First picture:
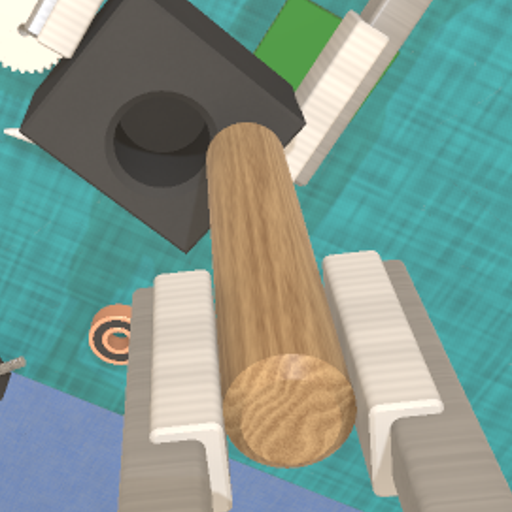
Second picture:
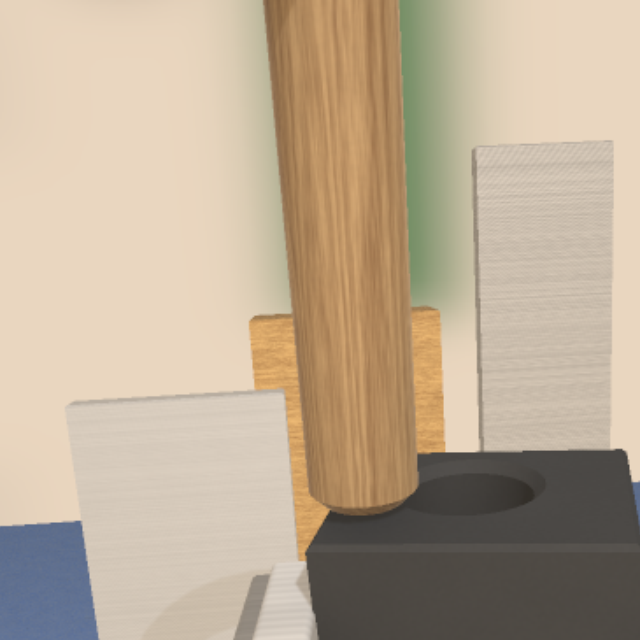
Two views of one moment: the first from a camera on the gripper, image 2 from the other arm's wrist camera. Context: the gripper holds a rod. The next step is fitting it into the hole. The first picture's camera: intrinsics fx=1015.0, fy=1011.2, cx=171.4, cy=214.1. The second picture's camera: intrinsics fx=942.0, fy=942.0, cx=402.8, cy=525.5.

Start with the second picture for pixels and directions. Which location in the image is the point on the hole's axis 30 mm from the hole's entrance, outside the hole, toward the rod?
[457, 275]
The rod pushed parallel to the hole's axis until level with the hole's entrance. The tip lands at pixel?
[365, 510]
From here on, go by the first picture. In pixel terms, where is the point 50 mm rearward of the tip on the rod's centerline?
[263, 263]
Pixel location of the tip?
[244, 156]
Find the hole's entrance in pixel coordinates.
[162, 146]
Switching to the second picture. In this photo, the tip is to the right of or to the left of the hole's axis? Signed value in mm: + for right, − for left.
-15
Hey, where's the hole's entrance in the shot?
[467, 485]
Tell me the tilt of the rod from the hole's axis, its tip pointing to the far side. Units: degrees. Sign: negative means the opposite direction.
1
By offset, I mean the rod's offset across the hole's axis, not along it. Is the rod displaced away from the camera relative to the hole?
No
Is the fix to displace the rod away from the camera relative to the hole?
Yes
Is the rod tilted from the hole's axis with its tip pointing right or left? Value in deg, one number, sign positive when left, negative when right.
2
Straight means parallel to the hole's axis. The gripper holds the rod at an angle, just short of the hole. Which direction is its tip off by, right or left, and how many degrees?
Left, 2 degrees
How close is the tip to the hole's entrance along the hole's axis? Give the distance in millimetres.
2 mm
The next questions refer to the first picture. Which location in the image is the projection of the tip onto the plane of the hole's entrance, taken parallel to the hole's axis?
[244, 153]
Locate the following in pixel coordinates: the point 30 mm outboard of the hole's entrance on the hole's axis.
[161, 207]
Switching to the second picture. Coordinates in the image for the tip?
[364, 499]
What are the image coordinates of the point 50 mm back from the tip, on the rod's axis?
[338, 106]
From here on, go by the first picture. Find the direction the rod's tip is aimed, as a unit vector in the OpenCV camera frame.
[0.01, -0.37, 0.93]
